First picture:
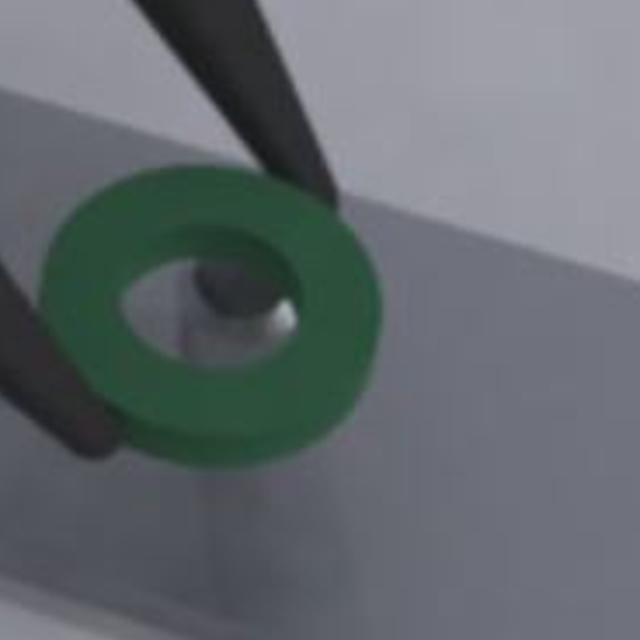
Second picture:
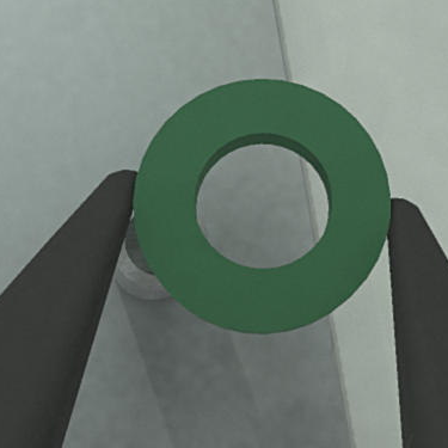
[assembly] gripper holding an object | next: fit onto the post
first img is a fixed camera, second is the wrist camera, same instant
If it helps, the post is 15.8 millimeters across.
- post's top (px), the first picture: (243, 276)
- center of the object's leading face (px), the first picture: (206, 330)
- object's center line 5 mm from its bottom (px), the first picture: (210, 301)
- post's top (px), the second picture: (161, 239)
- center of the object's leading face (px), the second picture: (262, 207)
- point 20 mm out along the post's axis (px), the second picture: (171, 217)
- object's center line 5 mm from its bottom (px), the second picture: (263, 200)
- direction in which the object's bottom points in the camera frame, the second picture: [-0.08, 0.33, 0.94]
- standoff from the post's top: 11.5 mm
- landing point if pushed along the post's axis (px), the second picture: (250, 220)
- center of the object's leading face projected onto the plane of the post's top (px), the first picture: (207, 384)
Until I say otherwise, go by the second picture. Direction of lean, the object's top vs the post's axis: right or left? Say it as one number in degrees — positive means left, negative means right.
9.1
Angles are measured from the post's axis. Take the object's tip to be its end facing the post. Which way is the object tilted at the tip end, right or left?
Right
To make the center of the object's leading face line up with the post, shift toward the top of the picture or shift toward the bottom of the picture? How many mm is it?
3.7 mm down
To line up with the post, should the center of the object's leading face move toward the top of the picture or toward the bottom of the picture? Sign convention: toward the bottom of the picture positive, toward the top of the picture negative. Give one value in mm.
3.7
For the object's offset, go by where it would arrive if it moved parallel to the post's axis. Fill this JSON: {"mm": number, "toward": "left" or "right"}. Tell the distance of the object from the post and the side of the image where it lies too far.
{"mm": 14.5, "toward": "right"}
